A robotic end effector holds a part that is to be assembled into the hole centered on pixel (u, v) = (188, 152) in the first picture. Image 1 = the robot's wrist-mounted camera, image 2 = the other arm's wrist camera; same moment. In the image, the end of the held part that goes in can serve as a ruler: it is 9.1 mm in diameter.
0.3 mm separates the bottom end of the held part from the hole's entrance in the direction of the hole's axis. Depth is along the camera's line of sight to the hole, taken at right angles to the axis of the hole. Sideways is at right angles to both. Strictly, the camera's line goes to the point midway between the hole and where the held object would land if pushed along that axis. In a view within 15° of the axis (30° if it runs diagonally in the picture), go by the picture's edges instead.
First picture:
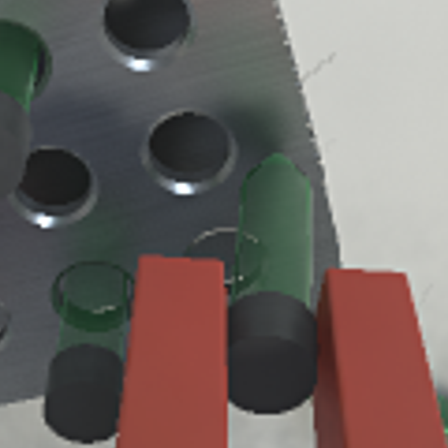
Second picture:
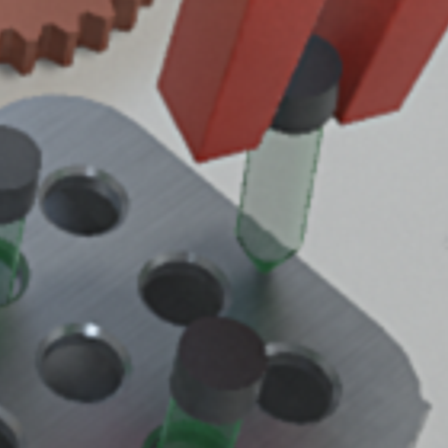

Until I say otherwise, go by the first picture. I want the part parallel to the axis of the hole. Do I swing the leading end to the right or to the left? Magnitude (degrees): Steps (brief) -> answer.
Leading end at x=277, y=160
30 mm back along its center line: x=271, y=292
If it were straight, that would be at x=296, y=293
The difference has a component of 25.4 px to the left
At about 8.71 px/mm, that's 25.4 / 8.71 = 2.9 mm
Its rear end leans asin(2.9 / 30) = 6° that way, so its leading end points to the right
=> left, 6 degrees

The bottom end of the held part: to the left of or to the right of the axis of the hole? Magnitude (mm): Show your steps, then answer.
Leading end at x=277, y=160, hole at x=188, y=152
Gap along the axis ≈ 0.3 mm
Pushed straight in, it lands at x=277, y=159
Its miss has a component of 87.4 px to the right
Scale that way ≈ 7.41 px/mm
Offset = 87.4 / 7.41 = 11.8 mm
=> right, 11.8 mm

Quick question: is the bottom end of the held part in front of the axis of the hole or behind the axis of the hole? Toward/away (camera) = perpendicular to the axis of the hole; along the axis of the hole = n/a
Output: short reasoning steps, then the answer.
The first picture: leading end at x=277, y=160, hole at x=188, y=152
The second picture: leading end at x=264, y=266, hole at x=184, y=289
Let g be the gap along the axis, d the offset away from the first picture's camera, and s the offset to the right in the first picture
s ≈ 11.8 mm
In the first picture it looks 1.4 mm out along the axis: 0.5 g + 0.86 d - 0.06 s = 1.4
In the second picture it looks 5.9 mm out along the axis: 0.6 g - 0.53 d + 0.59 s = 5.9
Solving: g = 0.3 mm, d = 2.3 mm
=> behind
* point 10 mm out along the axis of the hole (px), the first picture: x=190, y=191
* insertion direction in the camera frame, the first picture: [0.12, -0.52, 0.84]
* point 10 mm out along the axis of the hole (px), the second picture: x=196, y=245
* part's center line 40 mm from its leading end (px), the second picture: x=293, y=88
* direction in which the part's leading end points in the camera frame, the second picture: [0.10, 0.65, 0.76]
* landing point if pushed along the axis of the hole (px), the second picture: x=263, y=268
